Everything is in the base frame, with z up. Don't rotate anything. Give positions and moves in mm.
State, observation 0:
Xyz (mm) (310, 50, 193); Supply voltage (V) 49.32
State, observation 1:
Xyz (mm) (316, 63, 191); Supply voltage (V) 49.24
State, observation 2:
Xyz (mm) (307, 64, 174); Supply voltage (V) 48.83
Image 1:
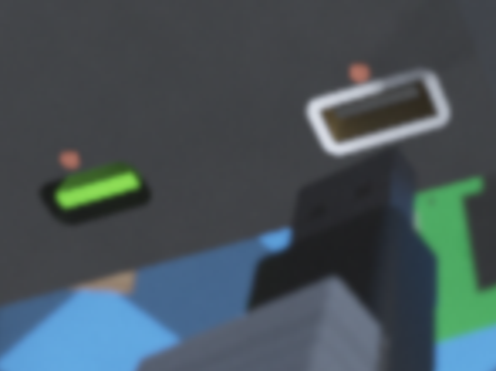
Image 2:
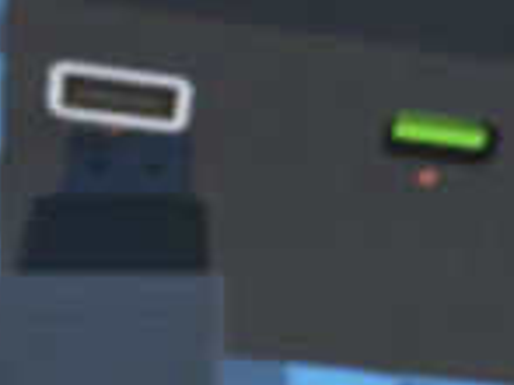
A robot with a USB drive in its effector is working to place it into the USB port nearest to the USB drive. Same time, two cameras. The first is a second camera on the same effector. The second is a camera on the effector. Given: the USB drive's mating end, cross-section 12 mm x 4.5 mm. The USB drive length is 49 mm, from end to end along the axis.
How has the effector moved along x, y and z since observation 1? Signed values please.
(-9, 1, -17)
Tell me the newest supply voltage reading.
48.83 V
